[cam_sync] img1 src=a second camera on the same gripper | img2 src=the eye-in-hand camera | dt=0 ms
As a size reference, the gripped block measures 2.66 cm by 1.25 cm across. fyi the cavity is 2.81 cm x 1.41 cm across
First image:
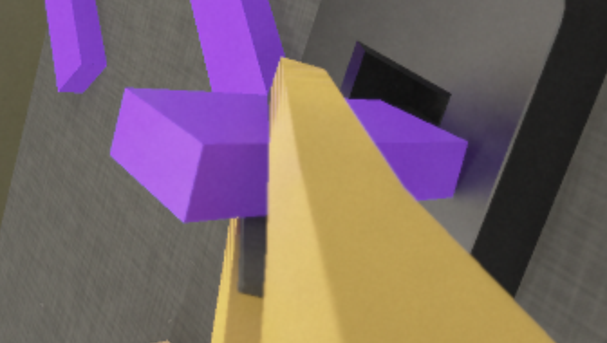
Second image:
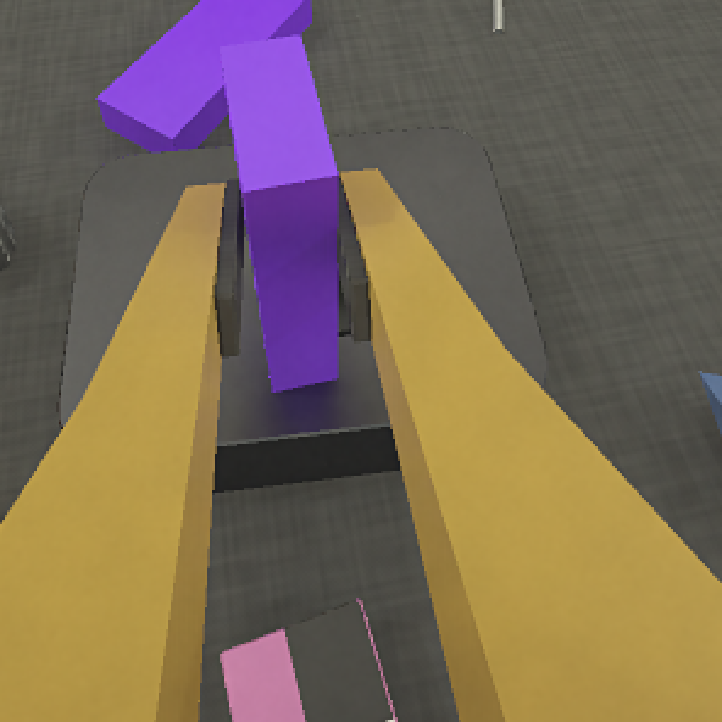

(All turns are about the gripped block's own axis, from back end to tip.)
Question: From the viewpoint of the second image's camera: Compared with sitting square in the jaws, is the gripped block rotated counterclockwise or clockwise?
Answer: Counterclockwise

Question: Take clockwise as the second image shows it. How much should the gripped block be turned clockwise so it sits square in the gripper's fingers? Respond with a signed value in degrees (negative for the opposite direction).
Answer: 6
